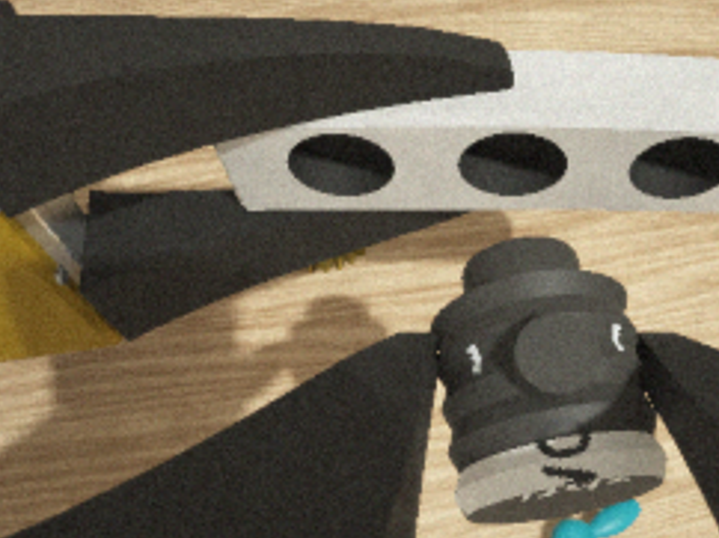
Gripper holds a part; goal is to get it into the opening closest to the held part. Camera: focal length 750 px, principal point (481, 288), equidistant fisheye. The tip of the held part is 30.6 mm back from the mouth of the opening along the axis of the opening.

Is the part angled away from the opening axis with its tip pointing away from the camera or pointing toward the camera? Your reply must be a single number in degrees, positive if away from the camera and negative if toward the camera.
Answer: -1
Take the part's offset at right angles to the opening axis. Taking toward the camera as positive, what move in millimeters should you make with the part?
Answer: -12.2 mm
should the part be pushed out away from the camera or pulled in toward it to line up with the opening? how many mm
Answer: pushed out away from the camera, 12.2 mm
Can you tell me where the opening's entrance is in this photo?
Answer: (512, 166)
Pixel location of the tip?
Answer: (519, 265)
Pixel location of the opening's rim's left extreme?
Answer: (458, 167)
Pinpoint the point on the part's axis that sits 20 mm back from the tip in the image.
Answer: (539, 368)
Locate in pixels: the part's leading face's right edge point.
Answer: (574, 256)
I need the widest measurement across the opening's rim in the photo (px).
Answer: 110 px
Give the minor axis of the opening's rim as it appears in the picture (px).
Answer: 64 px
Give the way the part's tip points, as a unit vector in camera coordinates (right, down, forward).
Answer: [-0.15, -0.89, 0.44]
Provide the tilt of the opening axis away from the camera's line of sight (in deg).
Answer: 54°
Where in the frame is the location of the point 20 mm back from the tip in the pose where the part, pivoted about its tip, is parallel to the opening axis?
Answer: (521, 370)
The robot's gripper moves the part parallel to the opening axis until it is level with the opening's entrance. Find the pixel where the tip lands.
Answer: (515, 130)
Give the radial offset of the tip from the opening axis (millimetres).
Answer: 12.2 mm
